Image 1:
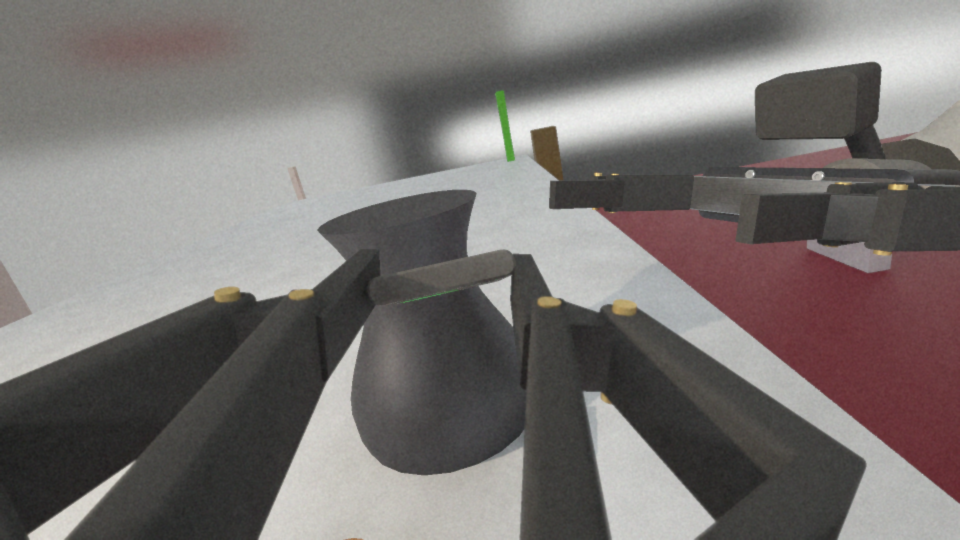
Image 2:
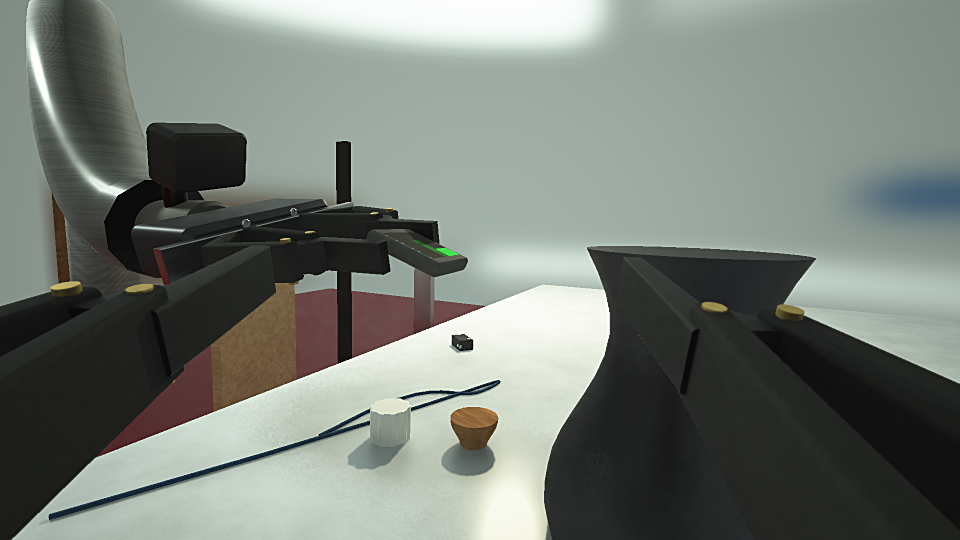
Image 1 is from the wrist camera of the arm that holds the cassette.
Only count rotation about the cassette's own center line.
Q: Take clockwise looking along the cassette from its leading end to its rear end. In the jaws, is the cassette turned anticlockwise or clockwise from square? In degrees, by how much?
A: 14.6 deg clockwise
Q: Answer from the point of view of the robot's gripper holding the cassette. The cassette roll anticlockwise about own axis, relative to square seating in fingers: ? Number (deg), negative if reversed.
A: 14.6
